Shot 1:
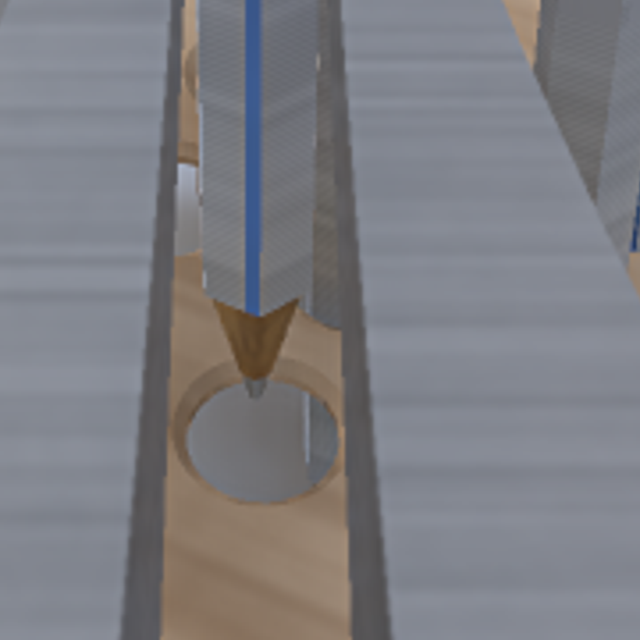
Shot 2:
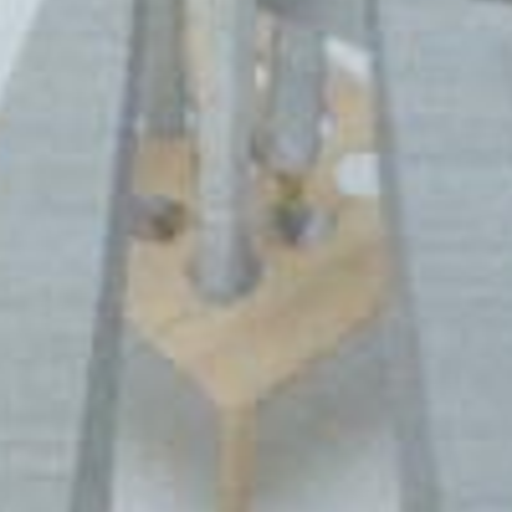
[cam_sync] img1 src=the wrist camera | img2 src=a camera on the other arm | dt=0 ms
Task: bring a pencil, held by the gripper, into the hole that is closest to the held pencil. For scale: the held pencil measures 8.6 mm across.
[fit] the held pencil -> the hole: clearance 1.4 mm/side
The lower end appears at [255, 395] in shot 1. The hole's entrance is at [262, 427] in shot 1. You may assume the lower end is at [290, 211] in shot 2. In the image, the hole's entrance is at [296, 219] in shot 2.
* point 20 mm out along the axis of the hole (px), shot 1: [263, 239]
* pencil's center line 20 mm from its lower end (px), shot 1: [255, 203]
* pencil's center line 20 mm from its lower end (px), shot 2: [294, 129]
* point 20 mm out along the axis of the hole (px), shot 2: [301, 138]
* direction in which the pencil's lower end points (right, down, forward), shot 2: [-0.02, 0.76, 0.65]
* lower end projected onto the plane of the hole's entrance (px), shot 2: [289, 220]
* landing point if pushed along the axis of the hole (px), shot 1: [255, 416]
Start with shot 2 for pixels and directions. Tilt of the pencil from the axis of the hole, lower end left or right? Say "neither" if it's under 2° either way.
neither
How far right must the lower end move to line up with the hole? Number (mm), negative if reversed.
1.1
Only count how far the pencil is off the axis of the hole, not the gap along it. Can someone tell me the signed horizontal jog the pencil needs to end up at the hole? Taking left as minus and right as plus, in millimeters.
+1.1 mm
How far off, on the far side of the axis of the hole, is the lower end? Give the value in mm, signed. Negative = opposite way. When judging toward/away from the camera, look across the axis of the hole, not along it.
-0.2
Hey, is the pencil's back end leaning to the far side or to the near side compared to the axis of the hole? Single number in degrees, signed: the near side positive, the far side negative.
0
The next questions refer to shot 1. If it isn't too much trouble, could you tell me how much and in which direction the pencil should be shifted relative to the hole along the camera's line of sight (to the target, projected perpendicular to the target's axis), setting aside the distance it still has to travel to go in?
1.0 mm toward the camera
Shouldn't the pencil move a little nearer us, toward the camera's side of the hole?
Yes
